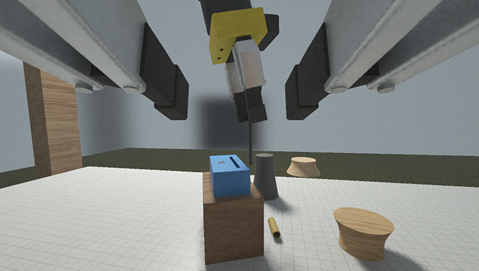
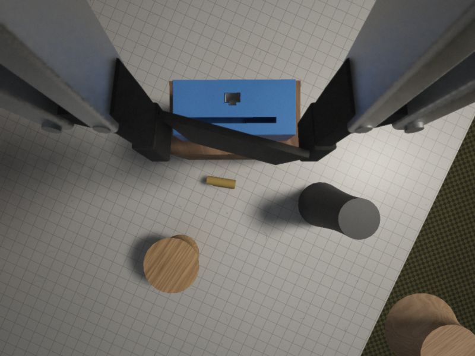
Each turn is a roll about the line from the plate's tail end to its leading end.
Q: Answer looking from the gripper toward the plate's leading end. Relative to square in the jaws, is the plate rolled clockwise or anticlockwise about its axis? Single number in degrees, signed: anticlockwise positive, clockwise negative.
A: -15

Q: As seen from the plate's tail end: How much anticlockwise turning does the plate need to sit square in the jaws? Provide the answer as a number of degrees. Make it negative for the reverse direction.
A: 15

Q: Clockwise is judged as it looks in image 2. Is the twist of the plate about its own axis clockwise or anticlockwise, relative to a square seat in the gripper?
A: Clockwise
